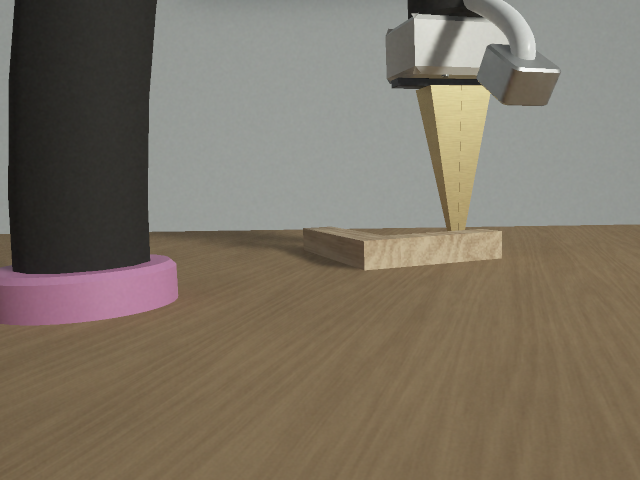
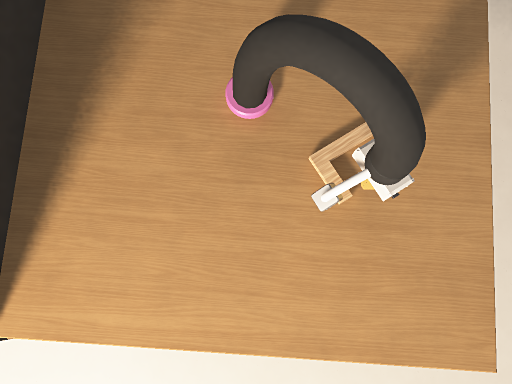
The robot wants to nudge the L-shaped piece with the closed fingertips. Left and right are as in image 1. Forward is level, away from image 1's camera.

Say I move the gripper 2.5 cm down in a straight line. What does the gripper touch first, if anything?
The table
